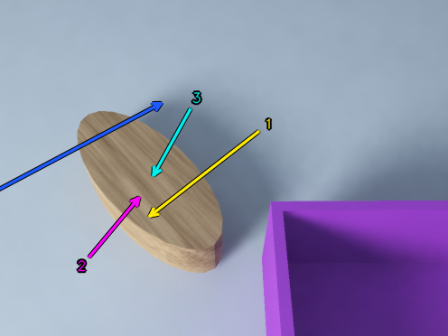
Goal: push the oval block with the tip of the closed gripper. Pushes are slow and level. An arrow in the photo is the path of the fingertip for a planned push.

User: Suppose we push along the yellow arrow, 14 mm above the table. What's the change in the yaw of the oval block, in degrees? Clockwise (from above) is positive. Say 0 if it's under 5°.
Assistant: 43
